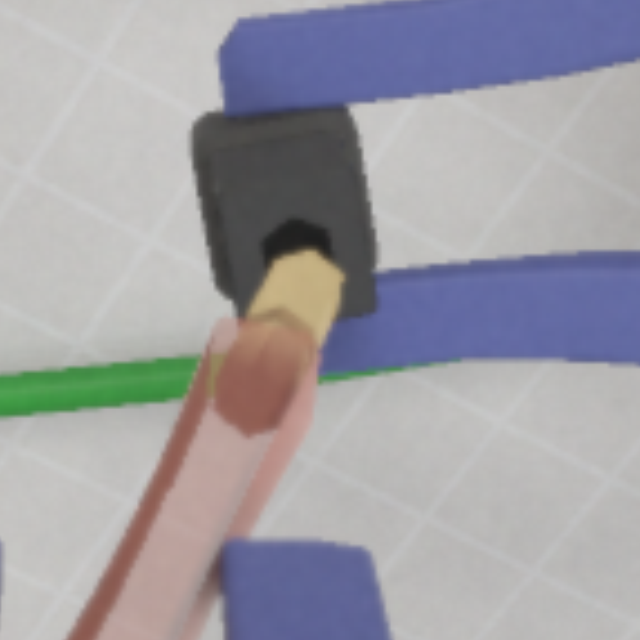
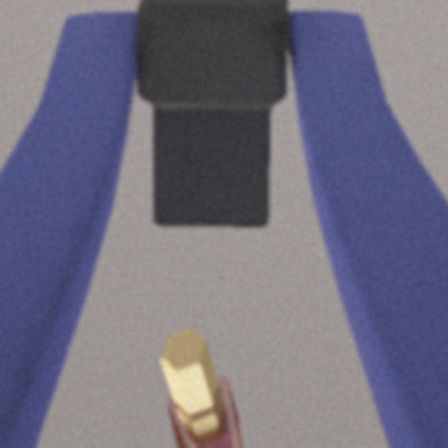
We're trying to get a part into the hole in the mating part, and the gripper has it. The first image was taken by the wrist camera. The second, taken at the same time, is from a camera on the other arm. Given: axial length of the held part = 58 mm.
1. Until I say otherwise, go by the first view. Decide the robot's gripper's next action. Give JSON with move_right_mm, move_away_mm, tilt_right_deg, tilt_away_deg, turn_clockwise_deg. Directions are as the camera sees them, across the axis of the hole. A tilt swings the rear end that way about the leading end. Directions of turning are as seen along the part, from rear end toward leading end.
{"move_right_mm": -0.2, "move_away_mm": 3.1, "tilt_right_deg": 20, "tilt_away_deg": -8, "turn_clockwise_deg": -16}
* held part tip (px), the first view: (308, 281)
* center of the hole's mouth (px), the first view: (297, 254)
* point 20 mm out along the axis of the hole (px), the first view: (318, 334)
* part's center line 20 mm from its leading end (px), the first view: (230, 443)
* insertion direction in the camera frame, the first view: [-0.04, -0.21, 0.98]
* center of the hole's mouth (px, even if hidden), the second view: (213, 198)
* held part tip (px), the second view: (183, 349)
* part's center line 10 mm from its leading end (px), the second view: (199, 400)
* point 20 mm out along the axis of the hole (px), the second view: (211, 365)
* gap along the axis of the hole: 18.1 mm
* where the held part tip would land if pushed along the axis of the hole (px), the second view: (183, 198)
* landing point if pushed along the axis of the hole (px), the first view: (290, 214)
